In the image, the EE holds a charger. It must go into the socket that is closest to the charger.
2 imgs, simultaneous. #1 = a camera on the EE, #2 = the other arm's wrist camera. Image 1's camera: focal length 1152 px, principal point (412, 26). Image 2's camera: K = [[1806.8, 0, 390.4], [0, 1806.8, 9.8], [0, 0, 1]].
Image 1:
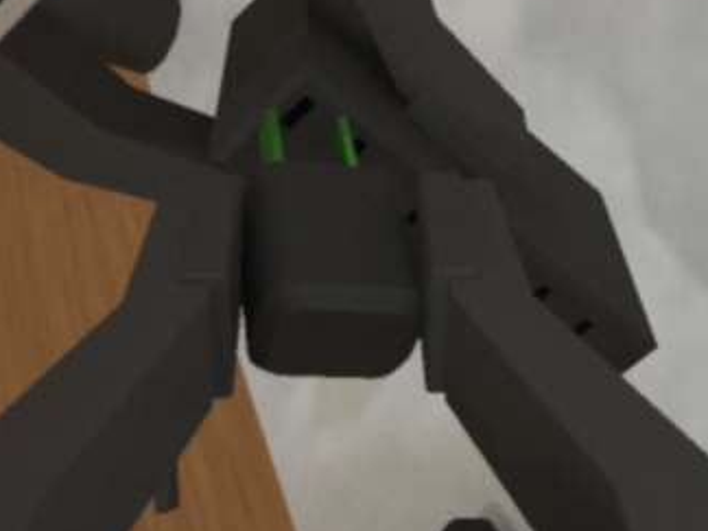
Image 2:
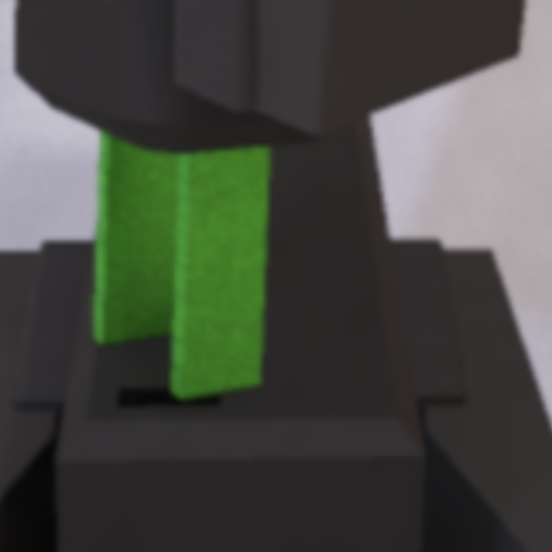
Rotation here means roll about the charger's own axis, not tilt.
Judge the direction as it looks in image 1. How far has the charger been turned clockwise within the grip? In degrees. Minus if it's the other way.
14
